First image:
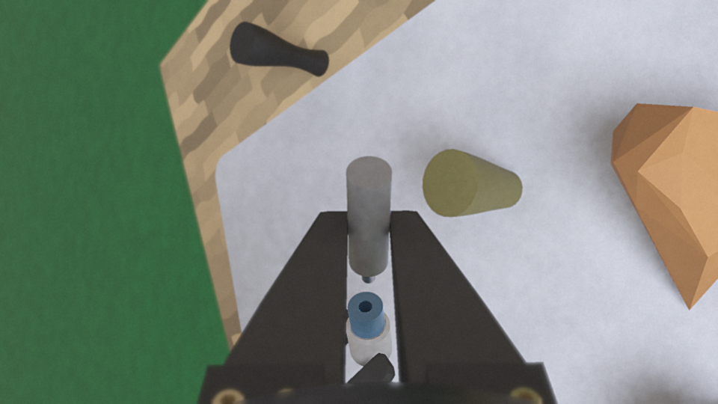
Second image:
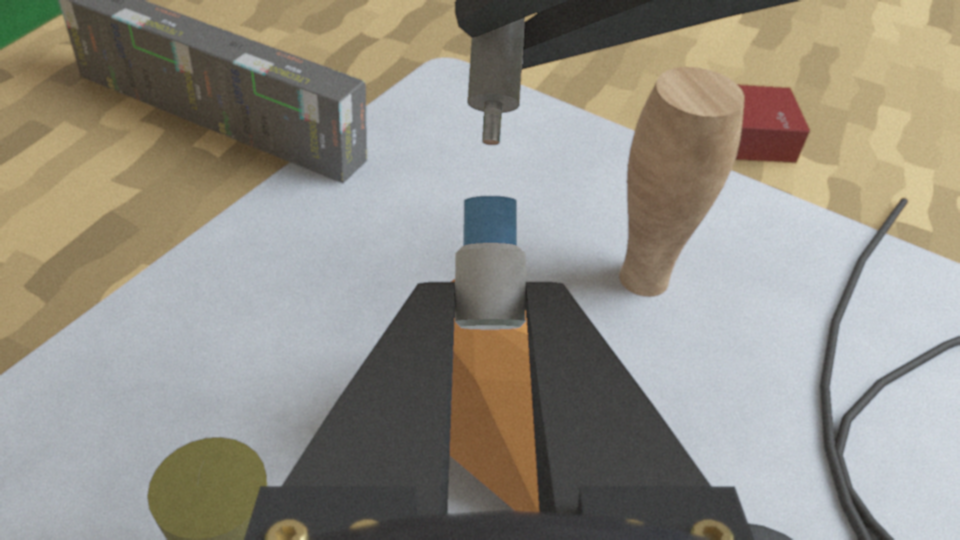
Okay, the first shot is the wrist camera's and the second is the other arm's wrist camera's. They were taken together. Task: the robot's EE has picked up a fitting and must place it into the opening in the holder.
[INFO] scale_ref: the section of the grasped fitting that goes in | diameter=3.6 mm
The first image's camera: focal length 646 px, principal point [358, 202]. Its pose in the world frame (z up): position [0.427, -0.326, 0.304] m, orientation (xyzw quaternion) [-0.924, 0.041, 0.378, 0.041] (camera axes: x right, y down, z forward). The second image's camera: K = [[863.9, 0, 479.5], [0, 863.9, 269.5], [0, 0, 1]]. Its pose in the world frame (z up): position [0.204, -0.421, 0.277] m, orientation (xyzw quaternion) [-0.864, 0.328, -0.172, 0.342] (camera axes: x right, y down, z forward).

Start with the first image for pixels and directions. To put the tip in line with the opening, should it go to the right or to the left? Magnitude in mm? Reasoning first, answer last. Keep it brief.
Tip at [368, 278], opening at [365, 306]
Gap along the axis ≈ 12.0 mm
Pushed straight in, it lands at [371, 303]
Its miss has a component of 6.6 px to the right
Scale that way ≈ 3.5 px/mm
Offset = 6.6 / 3.5 = 1.9 mm
So: 1.9 mm left
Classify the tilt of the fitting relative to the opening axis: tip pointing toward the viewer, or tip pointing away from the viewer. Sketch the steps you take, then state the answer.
Tip at [368, 278]
30 mm back along its center line: [368, 205]
If it were straight, that would be at [358, 202]
The difference has a component of 3.1 px toward the viewer
At about 3.04 px/mm, that's 3.1 / 3.04 = 1.0 mm
Its back end leans asin(1.0 / 30) = 2° that way, so its tip points away from the viewer
So: away
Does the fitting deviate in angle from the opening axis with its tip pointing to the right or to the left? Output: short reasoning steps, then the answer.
Tip at [368, 278]
30 mm back along its center line: [368, 205]
If it were straight, that would be at [358, 202]
The difference has a component of 9.5 px to the right
At about 4.19 px/mm, that's 9.5 / 4.19 = 2.3 mm
Its back end leans asin(2.3 / 30) = 4° that way, so its tip points to the left
So: left
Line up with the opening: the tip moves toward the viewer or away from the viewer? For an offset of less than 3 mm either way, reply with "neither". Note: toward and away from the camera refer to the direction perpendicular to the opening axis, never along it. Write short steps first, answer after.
The first image: tip at [368, 278], opening at [365, 306]
The second image: tip at [490, 142], opening at [490, 201]
Let g be the gap along the axis, d the offset away from the first image's camera, and s the offset to the right in the first image
s ≈ 1.9 mm
In the first image it looks 7.3 mm out along the axis: 0.57 g + 0.82 d - 0.01 s = 7.3
In the second image it looks 11.3 mm out along the axis: 0.98 g - 0.08 d - 0.19 s = 11.3
Solving: g = 11.9 mm, d = 0.6 mm
So: neither
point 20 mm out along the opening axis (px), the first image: [359, 262]
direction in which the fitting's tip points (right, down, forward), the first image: [0.01, 0.67, 0.74]
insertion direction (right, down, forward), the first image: [0.09, 0.69, 0.72]
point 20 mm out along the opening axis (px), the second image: [489, 99]
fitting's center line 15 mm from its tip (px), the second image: [495, 70]
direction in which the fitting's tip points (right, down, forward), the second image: [-0.06, 0.98, -0.19]
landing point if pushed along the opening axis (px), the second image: [491, 203]
